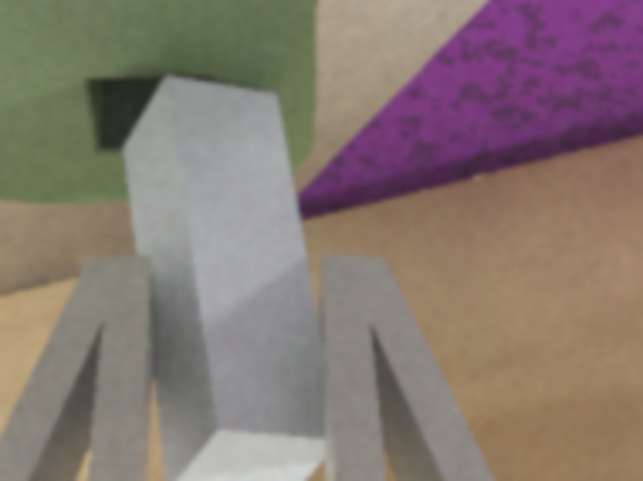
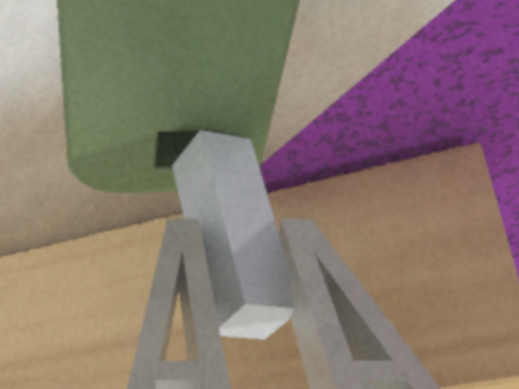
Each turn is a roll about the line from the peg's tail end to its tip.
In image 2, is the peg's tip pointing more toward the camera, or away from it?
Away
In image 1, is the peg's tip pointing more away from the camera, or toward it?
Away
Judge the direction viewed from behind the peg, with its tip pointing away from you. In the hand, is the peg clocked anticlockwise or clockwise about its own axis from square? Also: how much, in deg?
Clockwise, 23°
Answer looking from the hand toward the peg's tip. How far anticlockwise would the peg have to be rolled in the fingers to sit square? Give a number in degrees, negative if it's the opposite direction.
23
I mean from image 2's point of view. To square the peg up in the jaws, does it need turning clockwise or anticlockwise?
Anticlockwise
